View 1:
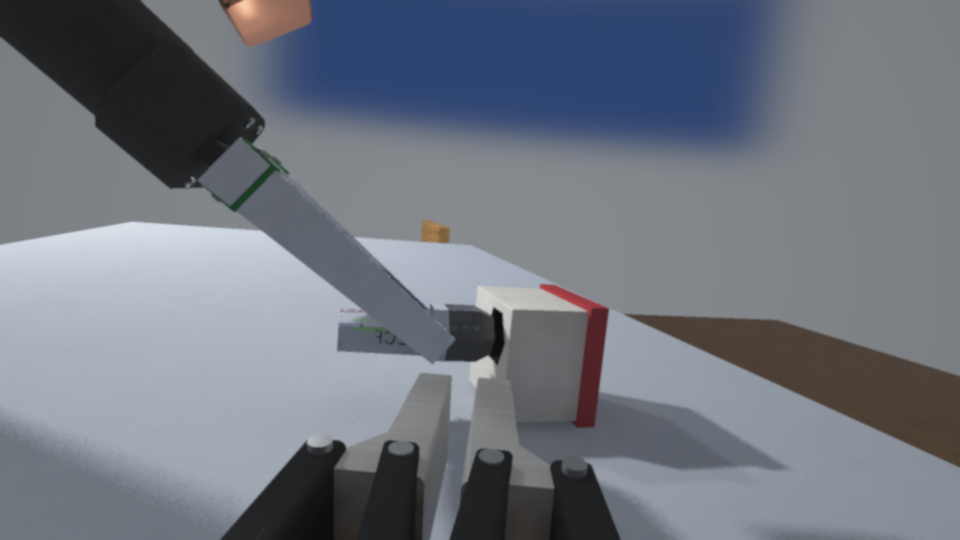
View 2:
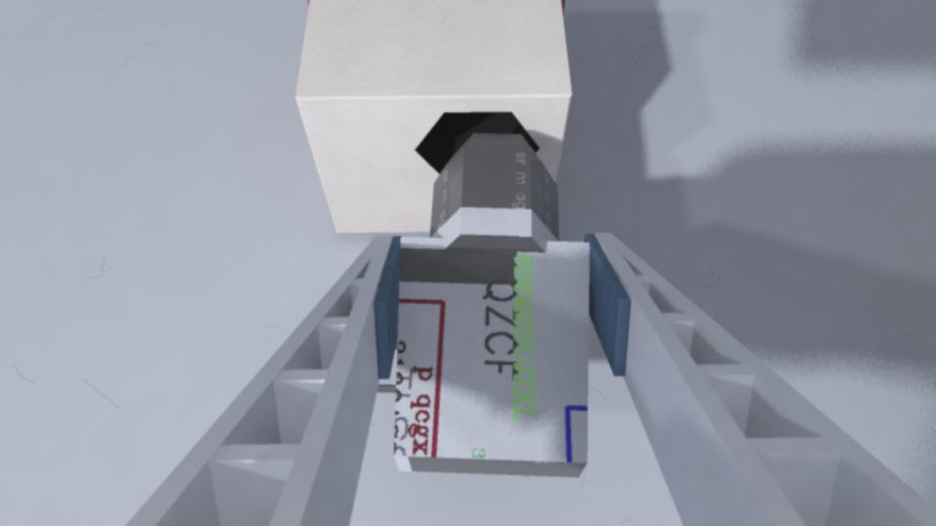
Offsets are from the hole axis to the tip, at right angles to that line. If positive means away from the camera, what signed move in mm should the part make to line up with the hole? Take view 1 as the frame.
+5 mm
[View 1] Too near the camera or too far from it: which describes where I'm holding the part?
Too near the camera.
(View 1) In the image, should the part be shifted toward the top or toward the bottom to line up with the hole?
Toward the bottom
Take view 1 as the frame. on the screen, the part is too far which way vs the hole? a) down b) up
b
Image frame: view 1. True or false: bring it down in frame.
True
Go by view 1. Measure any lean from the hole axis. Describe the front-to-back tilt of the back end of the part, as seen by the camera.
Leaning away from the camera
